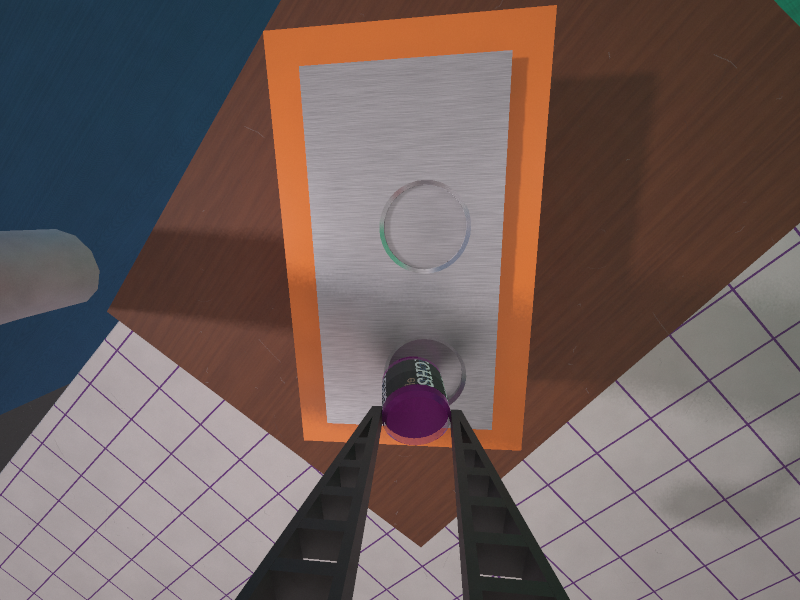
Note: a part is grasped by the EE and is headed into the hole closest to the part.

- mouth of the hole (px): (424, 375)
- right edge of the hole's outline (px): (462, 379)
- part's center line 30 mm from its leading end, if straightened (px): (408, 409)
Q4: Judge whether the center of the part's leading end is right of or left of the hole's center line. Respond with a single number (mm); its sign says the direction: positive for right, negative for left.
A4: -7
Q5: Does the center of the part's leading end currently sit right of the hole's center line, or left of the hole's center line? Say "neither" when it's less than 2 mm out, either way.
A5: left
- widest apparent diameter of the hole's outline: 75 px
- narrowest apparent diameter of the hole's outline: 68 px
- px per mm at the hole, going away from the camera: 1.6
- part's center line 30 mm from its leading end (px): (416, 418)
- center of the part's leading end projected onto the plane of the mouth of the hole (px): (412, 376)
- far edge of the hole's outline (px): (421, 408)
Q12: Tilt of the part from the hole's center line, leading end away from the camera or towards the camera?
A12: towards
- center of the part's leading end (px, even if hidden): (411, 379)
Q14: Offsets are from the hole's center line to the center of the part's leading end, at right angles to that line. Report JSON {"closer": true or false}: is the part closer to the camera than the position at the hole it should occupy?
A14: {"closer": false}
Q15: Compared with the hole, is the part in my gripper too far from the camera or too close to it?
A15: It's too far from the camera.
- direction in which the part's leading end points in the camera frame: [-0.03, -0.40, 0.92]
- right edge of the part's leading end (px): (437, 380)
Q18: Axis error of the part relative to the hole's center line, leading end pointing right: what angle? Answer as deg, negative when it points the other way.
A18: -8
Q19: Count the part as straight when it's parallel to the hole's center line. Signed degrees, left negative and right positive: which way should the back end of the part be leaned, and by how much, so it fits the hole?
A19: -8°
